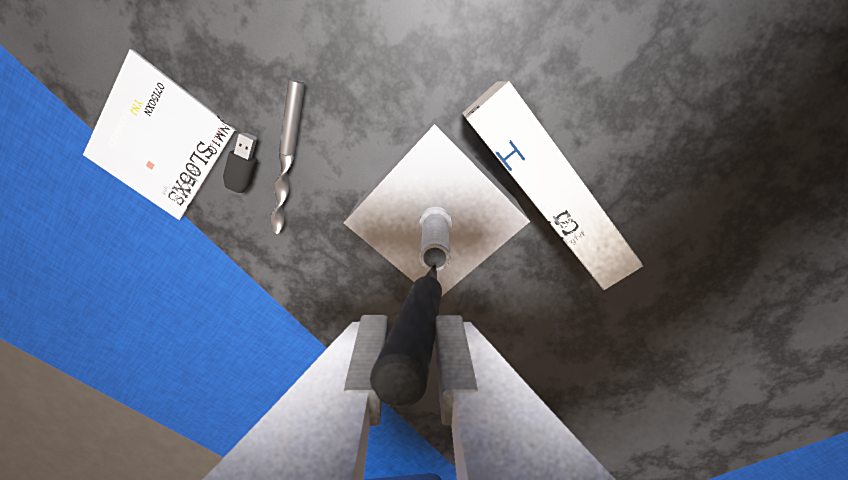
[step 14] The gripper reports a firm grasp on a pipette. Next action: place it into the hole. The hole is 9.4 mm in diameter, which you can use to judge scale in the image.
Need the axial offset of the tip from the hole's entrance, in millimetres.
2
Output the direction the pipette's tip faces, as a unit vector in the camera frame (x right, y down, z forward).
[0.10, -0.14, 0.99]
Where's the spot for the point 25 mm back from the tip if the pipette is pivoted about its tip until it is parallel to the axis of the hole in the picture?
(434, 301)
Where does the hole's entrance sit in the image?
(434, 258)
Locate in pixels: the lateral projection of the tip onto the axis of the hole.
(434, 259)
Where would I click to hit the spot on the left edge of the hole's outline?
(423, 257)
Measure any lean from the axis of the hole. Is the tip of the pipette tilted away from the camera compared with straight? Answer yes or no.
yes
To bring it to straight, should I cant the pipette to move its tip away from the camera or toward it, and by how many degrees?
Tip toward the camera, 16°
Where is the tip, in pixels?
(434, 265)
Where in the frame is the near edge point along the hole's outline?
(435, 247)
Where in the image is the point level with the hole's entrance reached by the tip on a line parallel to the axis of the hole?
(434, 263)
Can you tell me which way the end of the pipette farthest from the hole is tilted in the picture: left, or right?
Left
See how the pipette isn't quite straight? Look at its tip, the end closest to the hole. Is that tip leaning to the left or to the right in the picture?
Right
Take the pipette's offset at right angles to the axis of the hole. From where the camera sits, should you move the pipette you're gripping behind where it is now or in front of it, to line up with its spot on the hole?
In front
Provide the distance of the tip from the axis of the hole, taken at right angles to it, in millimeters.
3
